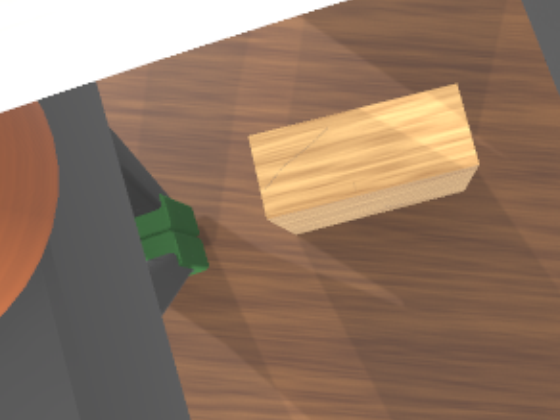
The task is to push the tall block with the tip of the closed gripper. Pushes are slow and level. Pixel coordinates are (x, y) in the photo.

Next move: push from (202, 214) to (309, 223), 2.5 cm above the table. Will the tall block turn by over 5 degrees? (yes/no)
yes
